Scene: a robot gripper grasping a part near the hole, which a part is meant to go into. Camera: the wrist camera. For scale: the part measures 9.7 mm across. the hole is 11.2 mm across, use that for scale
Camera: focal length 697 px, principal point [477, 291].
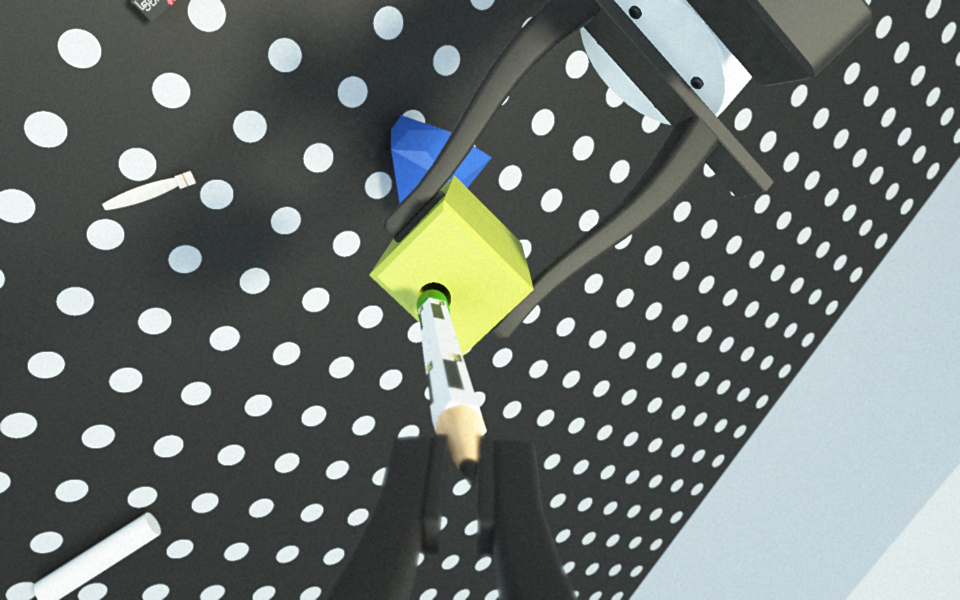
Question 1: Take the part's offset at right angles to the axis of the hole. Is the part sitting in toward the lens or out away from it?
in
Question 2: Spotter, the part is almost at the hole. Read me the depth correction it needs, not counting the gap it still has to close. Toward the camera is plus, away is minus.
-1.4 mm
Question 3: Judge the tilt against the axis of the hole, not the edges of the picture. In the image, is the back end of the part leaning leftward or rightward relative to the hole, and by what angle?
Rightward, 6°
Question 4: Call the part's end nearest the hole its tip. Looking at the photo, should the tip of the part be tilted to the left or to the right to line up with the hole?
To the right.
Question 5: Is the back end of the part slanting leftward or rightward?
It slants rightward.
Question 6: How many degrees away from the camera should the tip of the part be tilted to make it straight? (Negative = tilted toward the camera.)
-5°
